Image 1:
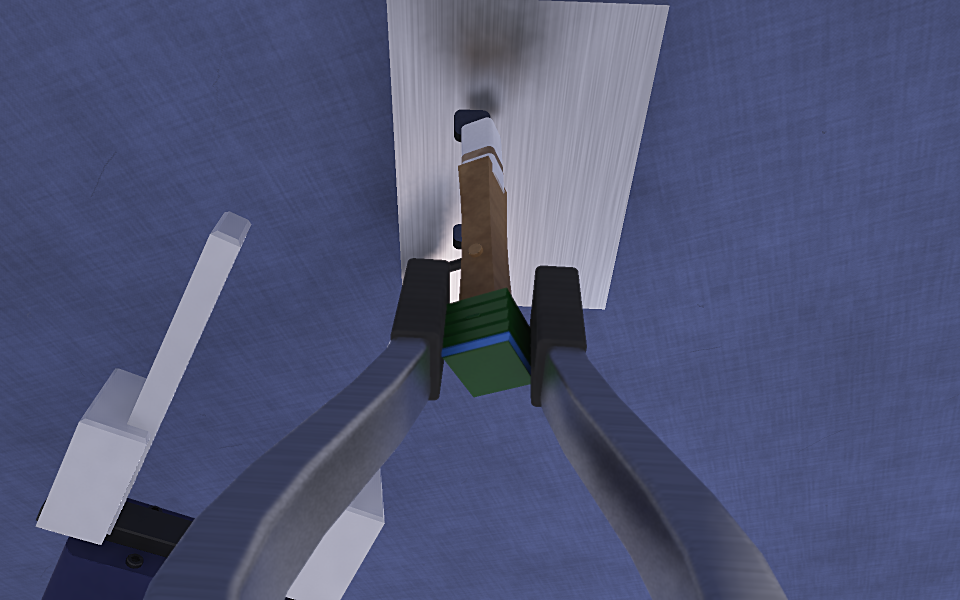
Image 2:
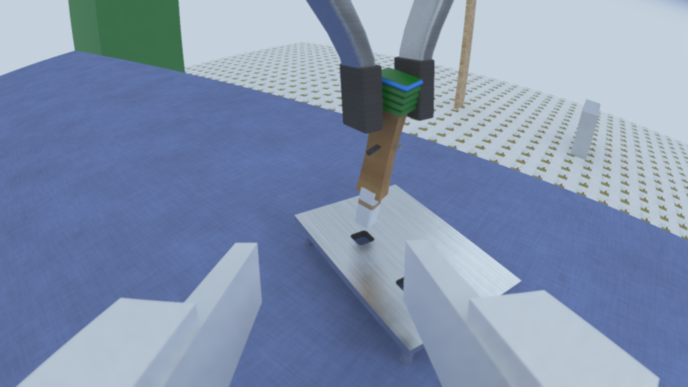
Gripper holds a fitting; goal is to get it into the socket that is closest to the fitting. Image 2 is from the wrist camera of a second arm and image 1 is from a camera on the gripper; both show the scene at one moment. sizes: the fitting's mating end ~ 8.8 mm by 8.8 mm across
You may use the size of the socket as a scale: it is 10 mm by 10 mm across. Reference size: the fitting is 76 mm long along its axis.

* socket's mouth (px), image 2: [362, 237]
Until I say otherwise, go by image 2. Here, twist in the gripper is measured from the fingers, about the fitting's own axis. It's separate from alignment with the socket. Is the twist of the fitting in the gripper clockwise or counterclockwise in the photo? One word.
counterclockwise
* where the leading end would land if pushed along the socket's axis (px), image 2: [364, 233]
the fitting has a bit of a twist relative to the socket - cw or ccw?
ccw
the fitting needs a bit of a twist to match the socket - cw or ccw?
cw
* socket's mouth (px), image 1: [471, 126]
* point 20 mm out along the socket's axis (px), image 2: [364, 204]
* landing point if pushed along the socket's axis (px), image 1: [481, 119]
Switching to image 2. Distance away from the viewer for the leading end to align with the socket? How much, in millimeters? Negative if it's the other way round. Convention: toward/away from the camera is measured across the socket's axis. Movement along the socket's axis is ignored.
-3.4
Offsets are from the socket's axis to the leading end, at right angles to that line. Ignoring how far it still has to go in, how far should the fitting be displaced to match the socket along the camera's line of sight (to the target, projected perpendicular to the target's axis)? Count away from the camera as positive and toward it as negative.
-3.4 mm
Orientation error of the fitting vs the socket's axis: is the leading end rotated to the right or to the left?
left
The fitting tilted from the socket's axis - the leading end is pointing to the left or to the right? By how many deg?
left, 7°
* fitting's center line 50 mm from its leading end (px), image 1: [486, 272]
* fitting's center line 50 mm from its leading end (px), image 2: [384, 133]
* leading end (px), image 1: [481, 133]
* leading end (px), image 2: [365, 221]
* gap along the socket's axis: 7.8 mm
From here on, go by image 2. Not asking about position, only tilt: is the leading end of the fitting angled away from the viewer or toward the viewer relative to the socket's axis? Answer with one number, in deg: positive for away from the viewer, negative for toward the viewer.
5
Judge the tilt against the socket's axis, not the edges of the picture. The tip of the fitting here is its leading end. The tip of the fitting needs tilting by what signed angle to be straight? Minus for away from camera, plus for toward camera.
+5°
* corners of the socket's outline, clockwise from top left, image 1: [454, 109], [490, 110], [489, 143], [453, 142]
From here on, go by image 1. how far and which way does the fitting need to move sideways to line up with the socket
2.6 mm left
